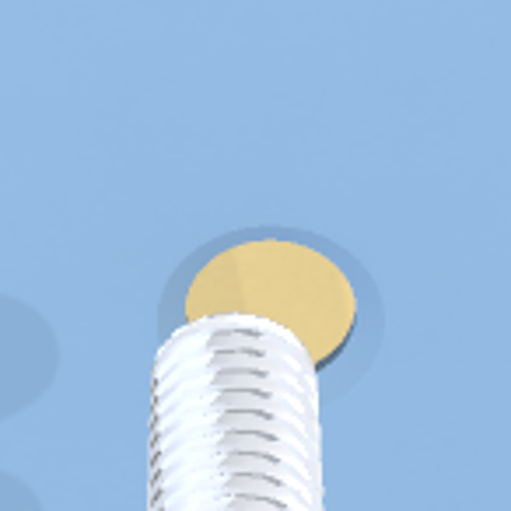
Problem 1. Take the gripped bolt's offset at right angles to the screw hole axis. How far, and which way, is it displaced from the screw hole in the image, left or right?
2 mm left
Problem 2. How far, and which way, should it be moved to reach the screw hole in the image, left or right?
2 mm right
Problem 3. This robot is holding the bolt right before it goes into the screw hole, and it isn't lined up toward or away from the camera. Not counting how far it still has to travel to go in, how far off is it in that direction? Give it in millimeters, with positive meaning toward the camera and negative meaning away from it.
+6 mm
